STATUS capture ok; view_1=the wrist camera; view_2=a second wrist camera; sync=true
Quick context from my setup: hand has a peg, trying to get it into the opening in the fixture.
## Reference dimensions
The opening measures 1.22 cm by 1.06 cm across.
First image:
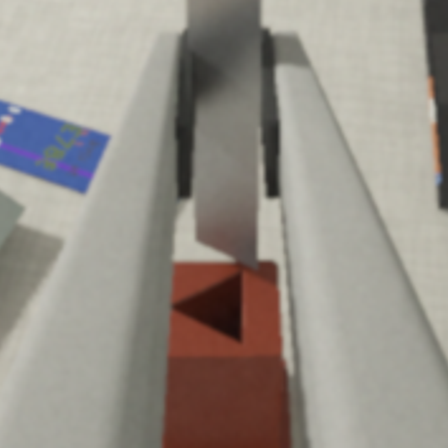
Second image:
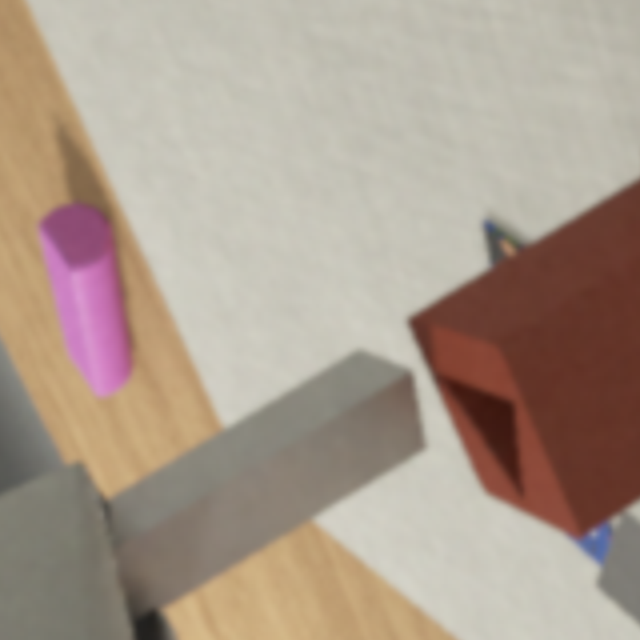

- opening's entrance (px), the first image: (218, 306)
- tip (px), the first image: (236, 241)
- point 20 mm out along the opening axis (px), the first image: (216, 213)
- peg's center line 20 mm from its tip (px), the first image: (235, 145)
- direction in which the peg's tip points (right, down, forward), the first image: [0.01, 0.80, 0.60]
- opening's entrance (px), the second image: (490, 425)
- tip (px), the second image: (399, 388)
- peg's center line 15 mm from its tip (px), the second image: (250, 479)
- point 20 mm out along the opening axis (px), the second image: (280, 555)
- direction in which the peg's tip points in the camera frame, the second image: [0.85, -0.51, 0.12]
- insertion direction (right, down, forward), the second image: [0.85, -0.51, 0.13]
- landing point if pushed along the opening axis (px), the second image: (421, 375)
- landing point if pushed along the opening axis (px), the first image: (236, 250)
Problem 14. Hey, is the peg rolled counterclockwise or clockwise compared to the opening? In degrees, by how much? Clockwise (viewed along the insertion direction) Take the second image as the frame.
0°
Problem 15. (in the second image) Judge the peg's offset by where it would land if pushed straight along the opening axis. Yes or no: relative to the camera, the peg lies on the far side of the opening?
Yes
